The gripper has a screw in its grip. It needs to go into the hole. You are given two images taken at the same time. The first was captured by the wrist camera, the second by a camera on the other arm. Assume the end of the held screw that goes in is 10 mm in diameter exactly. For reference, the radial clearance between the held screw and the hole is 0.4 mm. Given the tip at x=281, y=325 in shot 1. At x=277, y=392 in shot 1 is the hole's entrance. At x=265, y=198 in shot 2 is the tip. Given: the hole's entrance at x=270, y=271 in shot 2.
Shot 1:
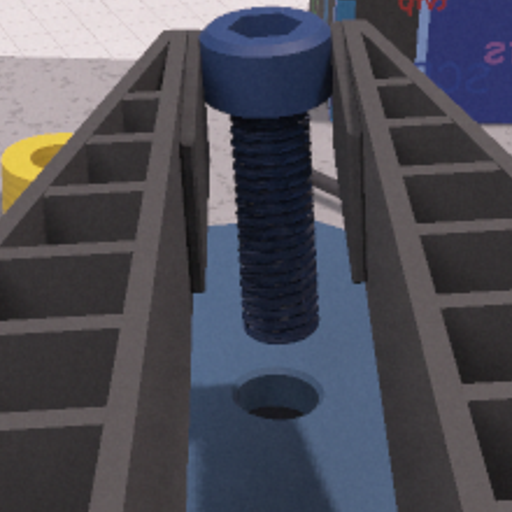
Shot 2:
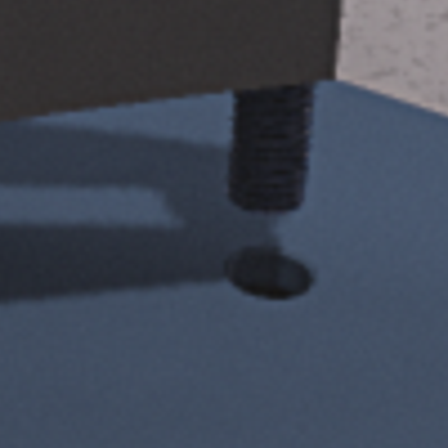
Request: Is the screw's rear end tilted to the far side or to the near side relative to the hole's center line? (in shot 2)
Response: far side
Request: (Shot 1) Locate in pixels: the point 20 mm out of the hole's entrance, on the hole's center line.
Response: x=284, y=257
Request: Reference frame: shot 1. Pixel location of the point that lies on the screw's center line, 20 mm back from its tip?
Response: x=273, y=183
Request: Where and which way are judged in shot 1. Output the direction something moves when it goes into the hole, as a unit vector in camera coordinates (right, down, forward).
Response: [-0.05, 0.93, 0.37]
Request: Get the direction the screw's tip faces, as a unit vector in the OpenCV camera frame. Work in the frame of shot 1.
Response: [0.04, 0.93, 0.37]
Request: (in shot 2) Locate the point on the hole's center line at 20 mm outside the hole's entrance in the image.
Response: x=284, y=135
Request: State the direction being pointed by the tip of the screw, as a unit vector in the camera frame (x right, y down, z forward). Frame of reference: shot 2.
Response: [0.01, 0.78, 0.63]
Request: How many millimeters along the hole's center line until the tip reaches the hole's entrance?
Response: 11 mm
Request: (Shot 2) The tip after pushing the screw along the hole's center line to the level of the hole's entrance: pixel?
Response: x=258, y=271
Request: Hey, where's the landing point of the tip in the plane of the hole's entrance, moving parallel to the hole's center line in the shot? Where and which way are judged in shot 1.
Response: x=277, y=399
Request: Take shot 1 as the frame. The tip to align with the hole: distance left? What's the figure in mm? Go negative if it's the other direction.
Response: 0
